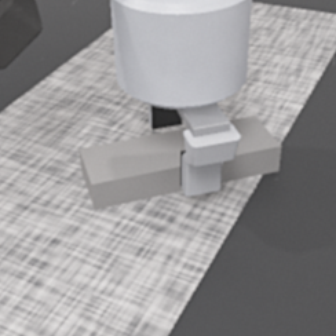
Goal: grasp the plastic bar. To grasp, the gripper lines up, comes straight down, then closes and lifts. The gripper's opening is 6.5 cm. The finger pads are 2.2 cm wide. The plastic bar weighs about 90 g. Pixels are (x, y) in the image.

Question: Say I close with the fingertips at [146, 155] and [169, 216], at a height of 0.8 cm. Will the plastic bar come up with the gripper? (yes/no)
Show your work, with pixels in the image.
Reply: Way in: a finger hits the plastic bar at [129, 141].
Answer: no
